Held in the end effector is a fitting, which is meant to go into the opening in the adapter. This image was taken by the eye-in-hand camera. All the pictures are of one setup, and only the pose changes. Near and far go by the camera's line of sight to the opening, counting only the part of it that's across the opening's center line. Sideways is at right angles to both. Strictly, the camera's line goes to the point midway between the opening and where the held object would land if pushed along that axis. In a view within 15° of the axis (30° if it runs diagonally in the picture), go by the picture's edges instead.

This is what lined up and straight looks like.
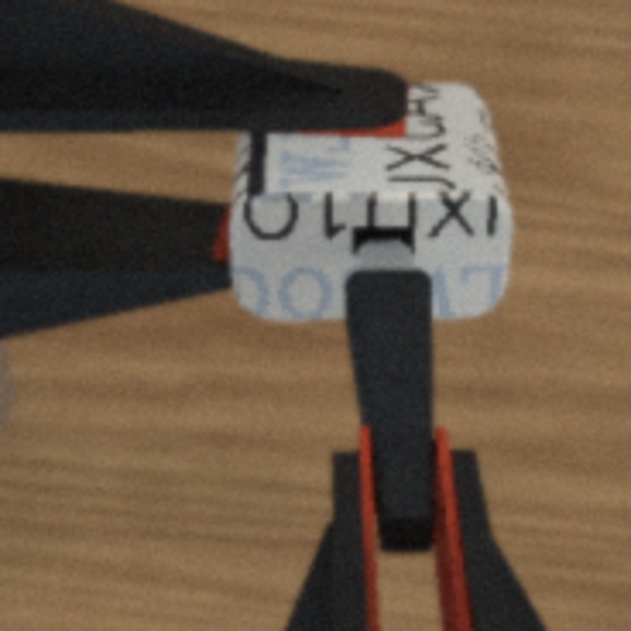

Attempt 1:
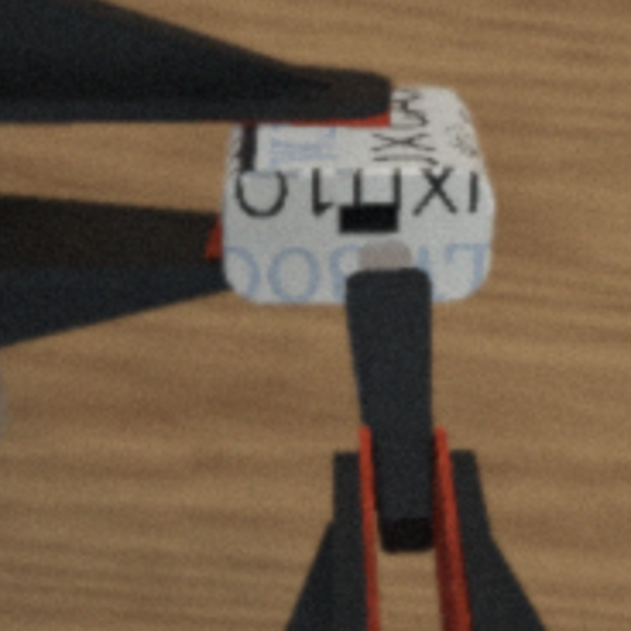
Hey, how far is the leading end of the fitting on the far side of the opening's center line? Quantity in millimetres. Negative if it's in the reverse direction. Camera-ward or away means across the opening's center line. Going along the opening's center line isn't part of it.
0

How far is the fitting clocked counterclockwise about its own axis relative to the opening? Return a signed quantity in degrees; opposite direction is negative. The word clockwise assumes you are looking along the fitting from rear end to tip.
+2.6

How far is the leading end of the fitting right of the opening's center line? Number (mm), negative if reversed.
+1

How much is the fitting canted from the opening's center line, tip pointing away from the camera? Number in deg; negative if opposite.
-7.0
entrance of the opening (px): (369, 218)
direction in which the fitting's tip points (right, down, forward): [-0.02, -0.64, 0.77]
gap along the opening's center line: 8 mm

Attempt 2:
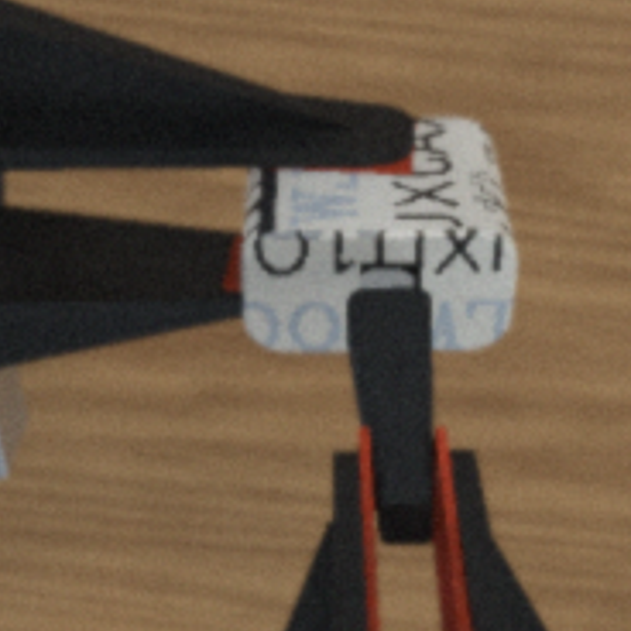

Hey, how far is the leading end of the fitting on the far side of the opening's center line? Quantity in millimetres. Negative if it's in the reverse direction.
-1

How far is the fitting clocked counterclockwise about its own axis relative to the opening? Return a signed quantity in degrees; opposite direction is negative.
0.0

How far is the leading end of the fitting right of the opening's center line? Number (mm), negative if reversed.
-1

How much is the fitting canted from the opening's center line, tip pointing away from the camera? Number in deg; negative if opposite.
+7.3
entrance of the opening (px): (390, 276)
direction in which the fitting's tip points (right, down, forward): [-0.01, -0.54, 0.84]
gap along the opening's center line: 1 mm

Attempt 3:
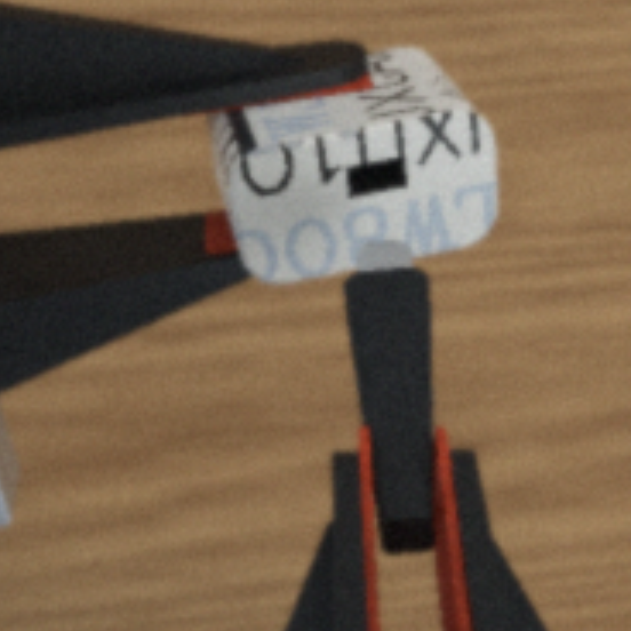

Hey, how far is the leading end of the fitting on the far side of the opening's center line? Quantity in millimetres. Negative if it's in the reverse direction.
+3

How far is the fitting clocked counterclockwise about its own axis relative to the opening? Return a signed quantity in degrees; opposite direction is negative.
-0.5

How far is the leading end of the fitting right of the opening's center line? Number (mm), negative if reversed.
-3

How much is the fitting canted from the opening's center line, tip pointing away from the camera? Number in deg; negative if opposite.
-3.9
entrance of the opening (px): (377, 177)
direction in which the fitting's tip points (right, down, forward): [-0.02, -0.64, 0.77]
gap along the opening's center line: 10 mm

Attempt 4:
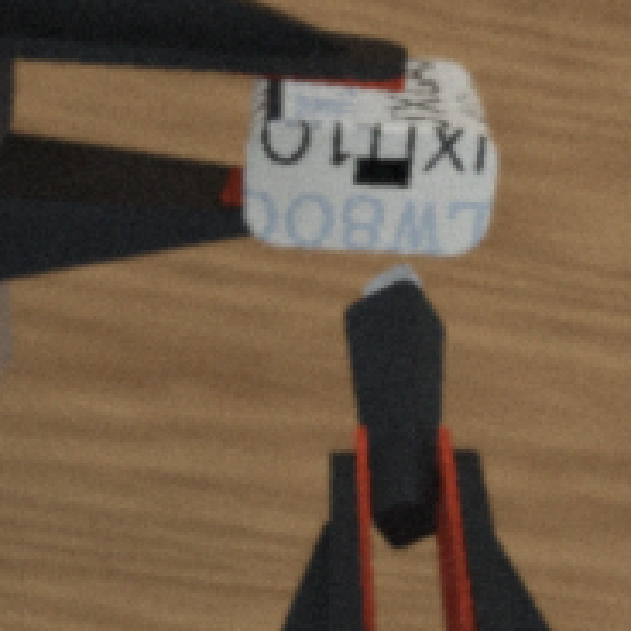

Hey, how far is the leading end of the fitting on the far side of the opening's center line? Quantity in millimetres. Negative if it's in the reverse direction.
+3

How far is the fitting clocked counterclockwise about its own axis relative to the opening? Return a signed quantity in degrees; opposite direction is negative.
+35.0

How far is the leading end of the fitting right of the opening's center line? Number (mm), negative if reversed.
-1

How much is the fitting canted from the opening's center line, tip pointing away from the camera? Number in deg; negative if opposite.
0.0
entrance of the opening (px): (382, 172)
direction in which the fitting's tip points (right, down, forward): [0.02, -0.54, 0.84]
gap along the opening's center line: 22 mm

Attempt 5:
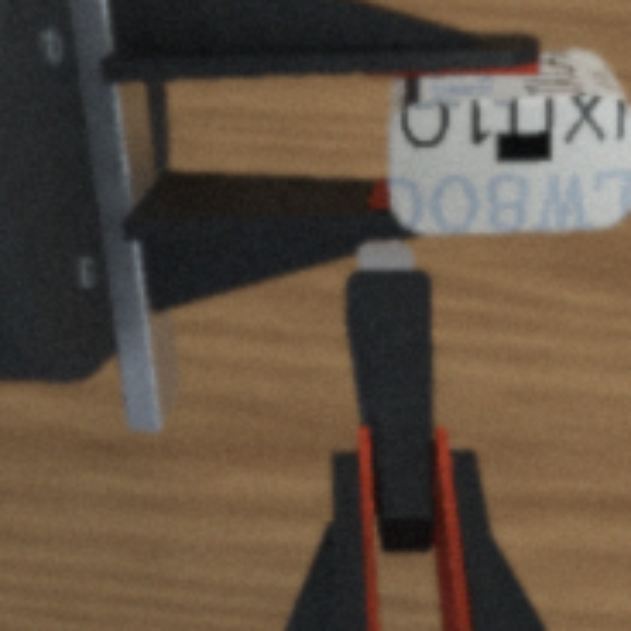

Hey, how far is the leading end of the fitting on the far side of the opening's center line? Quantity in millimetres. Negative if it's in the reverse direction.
+2

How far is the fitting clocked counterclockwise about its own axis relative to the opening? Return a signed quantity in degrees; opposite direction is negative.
-3.2

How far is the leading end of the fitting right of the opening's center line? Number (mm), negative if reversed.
-19

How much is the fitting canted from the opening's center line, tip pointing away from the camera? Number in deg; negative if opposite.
-14.3
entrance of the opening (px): (523, 147)
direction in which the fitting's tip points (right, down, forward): [-0.02, -0.64, 0.77]
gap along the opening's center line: 26 mm

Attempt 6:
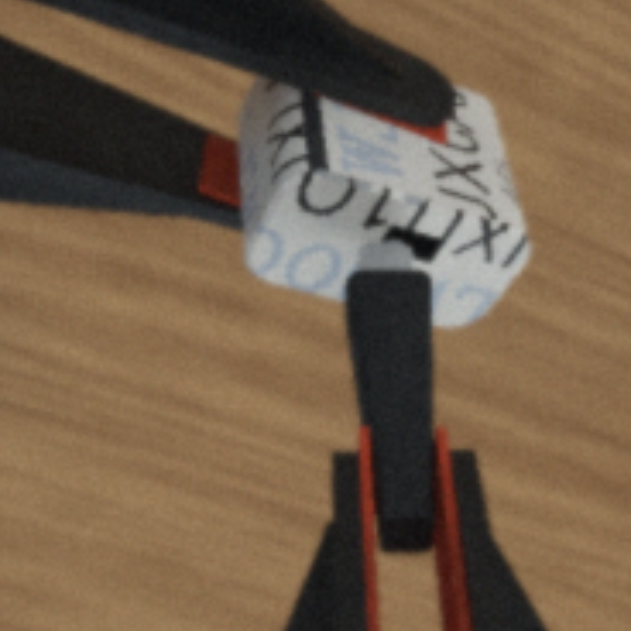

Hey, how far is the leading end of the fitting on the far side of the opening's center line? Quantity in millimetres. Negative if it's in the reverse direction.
-2

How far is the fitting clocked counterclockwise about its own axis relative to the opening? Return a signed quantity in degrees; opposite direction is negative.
+24.8

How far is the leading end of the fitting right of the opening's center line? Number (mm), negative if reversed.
-3

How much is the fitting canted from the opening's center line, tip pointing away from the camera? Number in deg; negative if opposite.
+9.0
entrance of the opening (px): (411, 244)
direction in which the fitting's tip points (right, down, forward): [-0.02, -0.64, 0.77]
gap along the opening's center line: 2 mm
